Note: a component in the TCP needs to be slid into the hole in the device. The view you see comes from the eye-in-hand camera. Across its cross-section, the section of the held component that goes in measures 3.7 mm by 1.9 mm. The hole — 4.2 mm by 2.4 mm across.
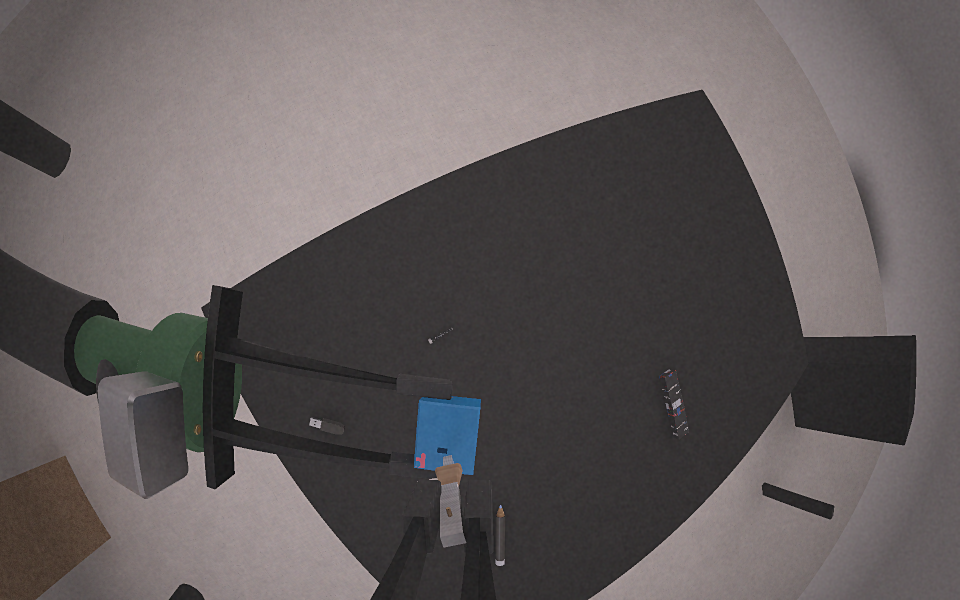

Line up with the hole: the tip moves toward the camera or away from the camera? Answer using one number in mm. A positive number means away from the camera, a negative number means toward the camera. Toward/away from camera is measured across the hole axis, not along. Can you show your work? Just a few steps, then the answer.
Tip at (448, 457), hole at (442, 450)
Gap along the axis ≈ 3.8 mm
Pushed straight in, it lands at (448, 454)
Its miss has a component of 1.9 px away from the camera
Scale that way ≈ 2.21 px/mm
Offset = 1.9 / 2.21 = 0.9 mm
Final answer: -0.9
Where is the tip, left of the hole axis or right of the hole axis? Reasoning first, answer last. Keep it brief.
Tip at (448, 457), hole at (442, 450)
Gap along the axis ≈ 3.8 mm
Pushed straight in, it lands at (448, 454)
Its miss has a component of 7.8 px right
Scale that way ≈ 2.44 px/mm
Offset = 7.8 / 2.44 = 3.2 mm
Final answer: Right
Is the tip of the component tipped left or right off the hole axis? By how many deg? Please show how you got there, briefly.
Tip at (448, 457)
50 mm back along its center line: (451, 519)
If it were straight, that would be at (429, 518)
The difference has a component of 21.1 px right
At about 3.71 px/mm, that's 21.1 / 3.71 = 5.7 mm
Its tail end leans asin(5.7 / 50) = 7° that way, so its tip points left
Final answer: 7° left
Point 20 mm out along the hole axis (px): (435, 468)
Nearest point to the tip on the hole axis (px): (441, 453)
